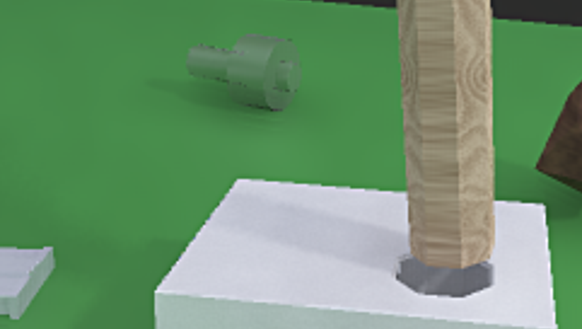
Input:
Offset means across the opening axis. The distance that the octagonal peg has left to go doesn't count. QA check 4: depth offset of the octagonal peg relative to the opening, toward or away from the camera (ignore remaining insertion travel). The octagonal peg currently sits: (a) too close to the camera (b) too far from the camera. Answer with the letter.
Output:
b
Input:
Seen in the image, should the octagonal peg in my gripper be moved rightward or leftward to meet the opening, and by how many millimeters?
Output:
Leftward, 1.7 mm
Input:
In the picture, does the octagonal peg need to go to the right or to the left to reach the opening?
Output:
It needs to go to the left.
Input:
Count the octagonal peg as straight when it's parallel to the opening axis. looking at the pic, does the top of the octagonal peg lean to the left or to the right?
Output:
left
